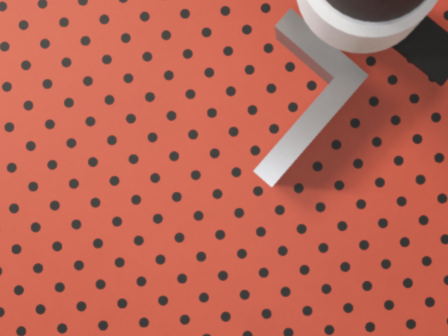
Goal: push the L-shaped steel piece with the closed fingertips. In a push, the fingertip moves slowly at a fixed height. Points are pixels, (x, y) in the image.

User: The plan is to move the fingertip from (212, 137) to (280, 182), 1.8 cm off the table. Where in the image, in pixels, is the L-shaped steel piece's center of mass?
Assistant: (310, 98)

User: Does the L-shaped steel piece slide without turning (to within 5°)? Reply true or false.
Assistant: false
